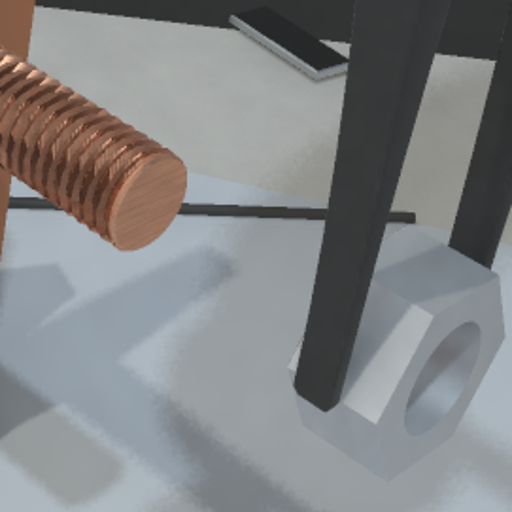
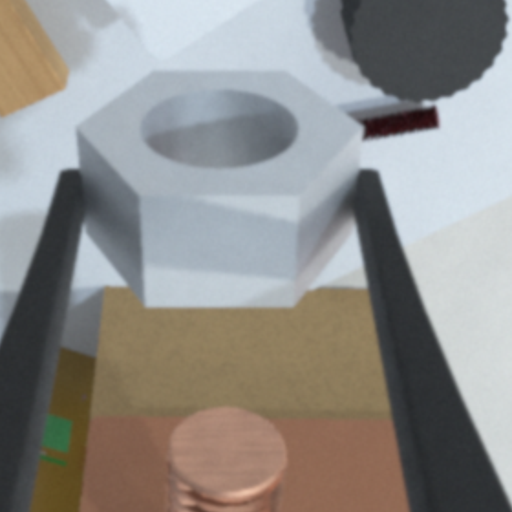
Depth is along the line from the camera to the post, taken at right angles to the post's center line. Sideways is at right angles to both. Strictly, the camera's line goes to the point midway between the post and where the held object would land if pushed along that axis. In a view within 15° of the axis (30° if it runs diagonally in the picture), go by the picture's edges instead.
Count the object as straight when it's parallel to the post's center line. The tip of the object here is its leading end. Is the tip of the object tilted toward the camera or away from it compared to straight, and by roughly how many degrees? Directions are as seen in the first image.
Toward the camera, 2°
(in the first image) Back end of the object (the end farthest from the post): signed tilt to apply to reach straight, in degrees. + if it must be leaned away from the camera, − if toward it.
-2°
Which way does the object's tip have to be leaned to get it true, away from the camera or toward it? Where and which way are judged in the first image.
Away
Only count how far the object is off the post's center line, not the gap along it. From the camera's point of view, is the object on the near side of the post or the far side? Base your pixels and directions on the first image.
The far side.
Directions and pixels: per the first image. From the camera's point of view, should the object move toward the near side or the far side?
Toward the near side.
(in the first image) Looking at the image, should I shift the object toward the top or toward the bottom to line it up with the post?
Shift it toward the bottom of the image.
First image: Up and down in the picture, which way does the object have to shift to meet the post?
Down
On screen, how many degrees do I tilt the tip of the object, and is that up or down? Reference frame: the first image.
2°, up
